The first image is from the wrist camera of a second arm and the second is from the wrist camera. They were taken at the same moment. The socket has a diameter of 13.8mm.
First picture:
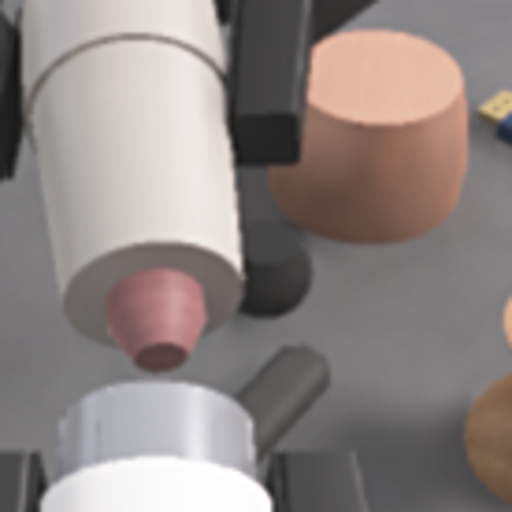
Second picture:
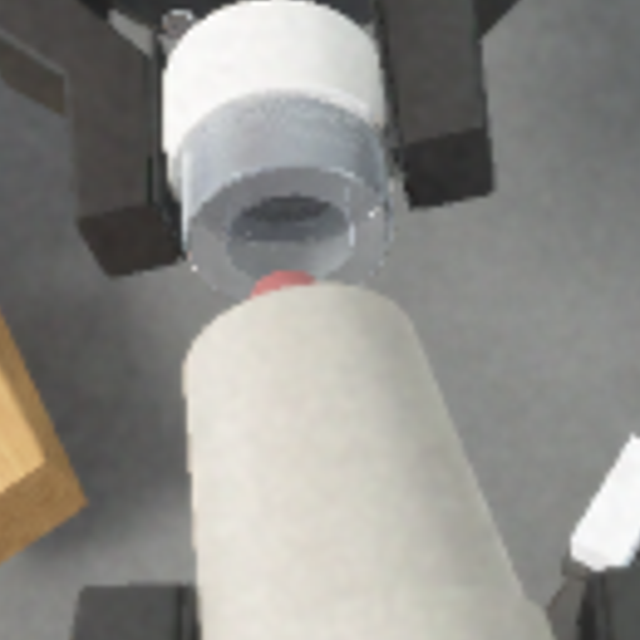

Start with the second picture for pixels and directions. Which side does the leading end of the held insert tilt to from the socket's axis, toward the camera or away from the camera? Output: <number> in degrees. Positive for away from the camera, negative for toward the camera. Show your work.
If it were straight, the held insert would be seen about 50° from end-on
It's seen about 51° from end-on
Its tail end leans 51 - 50 = 1° away from the camera, so its leading end points toward the camera
Answer: -1
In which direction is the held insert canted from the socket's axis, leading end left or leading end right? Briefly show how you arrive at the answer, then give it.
Leading end at [285, 291]
30 mm back along its center line: [344, 547]
If it were straight, that would be at [308, 551]
The difference has a component of 36.2 px right
At about 11.25 px/mm, that's 36.2 / 11.25 = 3.2 mm
Its tail end leans asin(3.2 / 30) = 6° that way, so its leading end points left
Answer: left
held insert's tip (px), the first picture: [161, 358]
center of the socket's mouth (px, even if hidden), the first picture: [155, 427]
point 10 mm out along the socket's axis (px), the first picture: [155, 355]
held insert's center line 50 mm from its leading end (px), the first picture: [125, 84]
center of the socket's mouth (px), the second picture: [290, 241]
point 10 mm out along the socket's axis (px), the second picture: [297, 314]
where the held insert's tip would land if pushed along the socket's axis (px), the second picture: [279, 230]
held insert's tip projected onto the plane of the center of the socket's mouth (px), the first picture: [161, 419]
